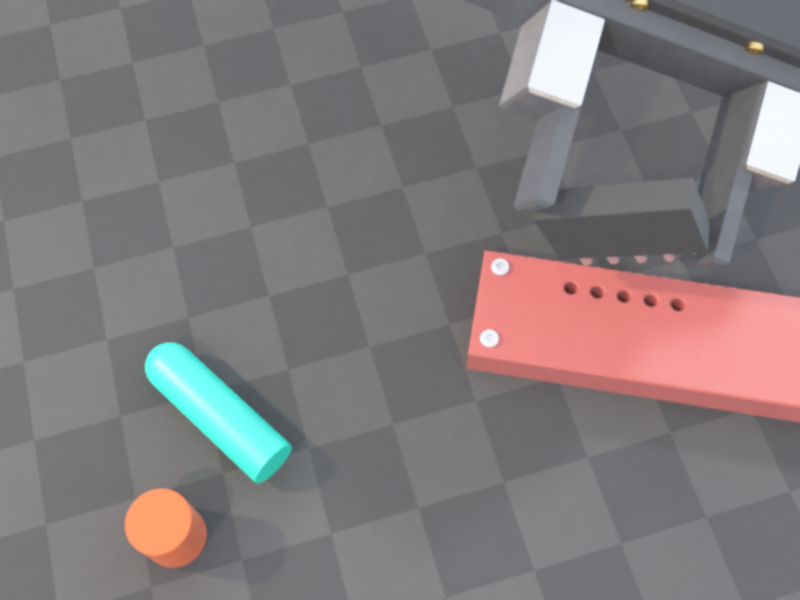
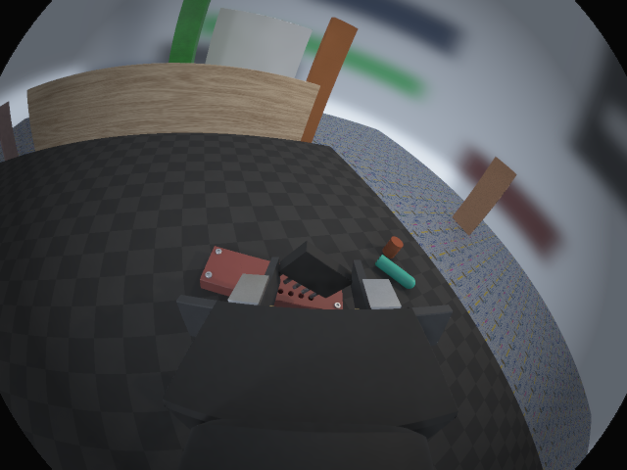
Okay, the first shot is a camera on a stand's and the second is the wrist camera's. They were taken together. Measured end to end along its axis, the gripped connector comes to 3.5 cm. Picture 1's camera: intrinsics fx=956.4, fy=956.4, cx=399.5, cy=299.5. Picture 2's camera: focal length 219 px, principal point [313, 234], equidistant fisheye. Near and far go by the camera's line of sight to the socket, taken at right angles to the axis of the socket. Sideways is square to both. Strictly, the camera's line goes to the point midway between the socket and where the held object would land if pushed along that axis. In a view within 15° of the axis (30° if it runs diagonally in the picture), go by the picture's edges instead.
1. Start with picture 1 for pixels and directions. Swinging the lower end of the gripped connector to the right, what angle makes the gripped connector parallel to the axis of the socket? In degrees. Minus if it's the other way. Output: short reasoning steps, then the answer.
Lower end at [641, 258]
30 mm back along its center line: [614, 208]
If it were straight, that would be at [666, 205]
The difference has a component of 45.7 px to the left
At about 3.9 px/mm, that's 45.7 / 3.9 = 11.7 mm
Its upper end leans asin(11.7 / 30) = 23° that way, so its lower end points to the right
Answer: -23
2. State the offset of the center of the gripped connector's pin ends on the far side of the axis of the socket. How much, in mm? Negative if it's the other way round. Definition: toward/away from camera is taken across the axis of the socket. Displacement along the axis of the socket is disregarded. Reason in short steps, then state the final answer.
Picture 1: lower end at [641, 258], socket at [624, 295]
Picture 2: lower end at [293, 287], socket at [290, 293]
Let g be the gap along the axis, d the offset away from picture 1's camera, and s the offset to the right in picture 1
s ≈ -0.1 mm
In picture 1 it looks 11.9 mm out along the axis: 0.46 g + 0.89 d = 11.9
In picture 2 it looks 4.8 mm out along the axis: 0.55 g - 0.83 d + 0.01 s = 4.8
Solving: g = 16.2 mm, d = 5.0 mm
Answer: 5.0
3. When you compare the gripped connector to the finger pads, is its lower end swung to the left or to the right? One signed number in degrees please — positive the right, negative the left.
43
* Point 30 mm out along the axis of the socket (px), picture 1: [646, 249]
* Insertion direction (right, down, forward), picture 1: [0.02, 0.41, 0.91]
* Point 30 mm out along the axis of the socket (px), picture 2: [302, 271]
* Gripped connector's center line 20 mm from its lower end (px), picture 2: [314, 274]
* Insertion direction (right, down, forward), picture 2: [-0.33, 0.69, 0.64]
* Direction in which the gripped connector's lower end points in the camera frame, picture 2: [-0.70, 0.54, 0.47]
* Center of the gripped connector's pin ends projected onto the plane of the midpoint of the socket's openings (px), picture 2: [288, 298]
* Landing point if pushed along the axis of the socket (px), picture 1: [630, 282]
